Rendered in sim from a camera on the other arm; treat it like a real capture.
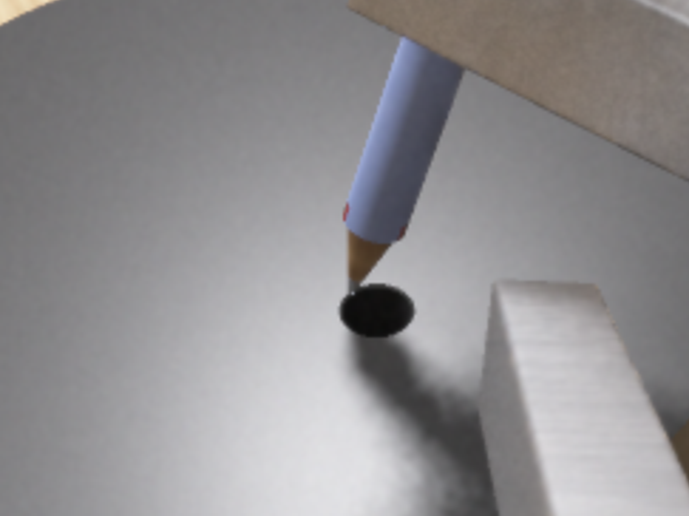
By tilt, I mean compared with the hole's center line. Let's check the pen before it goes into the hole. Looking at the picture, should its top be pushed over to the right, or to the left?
Left
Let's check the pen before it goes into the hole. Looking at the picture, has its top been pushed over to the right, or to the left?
Right
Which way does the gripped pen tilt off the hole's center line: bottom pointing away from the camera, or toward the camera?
Toward
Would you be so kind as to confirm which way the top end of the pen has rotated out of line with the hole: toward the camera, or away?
Away
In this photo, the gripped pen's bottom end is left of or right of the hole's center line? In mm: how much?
Left, 2.9 mm
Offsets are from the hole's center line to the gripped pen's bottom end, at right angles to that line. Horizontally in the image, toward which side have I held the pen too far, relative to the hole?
The left.
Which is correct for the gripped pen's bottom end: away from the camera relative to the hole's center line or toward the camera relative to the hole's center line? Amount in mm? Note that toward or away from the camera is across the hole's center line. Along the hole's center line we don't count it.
Away, 0.6 mm
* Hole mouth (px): (376, 310)
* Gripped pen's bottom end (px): (350, 292)
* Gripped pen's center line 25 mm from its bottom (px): (415, 105)
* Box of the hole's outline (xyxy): [341, 285, 412, 336]
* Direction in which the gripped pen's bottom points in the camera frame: [-0.27, 0.79, 0.54]
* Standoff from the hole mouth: 2.3 mm
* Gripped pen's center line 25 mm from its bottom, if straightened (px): (345, 115)
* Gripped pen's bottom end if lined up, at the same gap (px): (376, 295)
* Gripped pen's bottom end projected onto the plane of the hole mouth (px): (350, 307)
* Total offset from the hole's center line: 3.0 mm
